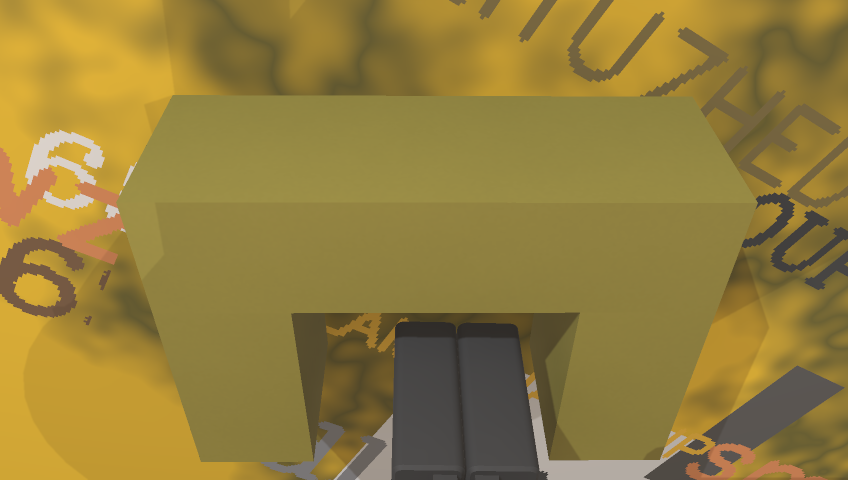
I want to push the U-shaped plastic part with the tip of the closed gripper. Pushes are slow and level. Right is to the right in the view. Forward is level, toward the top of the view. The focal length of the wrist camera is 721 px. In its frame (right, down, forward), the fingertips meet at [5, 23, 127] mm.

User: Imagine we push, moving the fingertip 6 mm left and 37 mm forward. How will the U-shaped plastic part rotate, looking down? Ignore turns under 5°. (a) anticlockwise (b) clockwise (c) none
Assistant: c
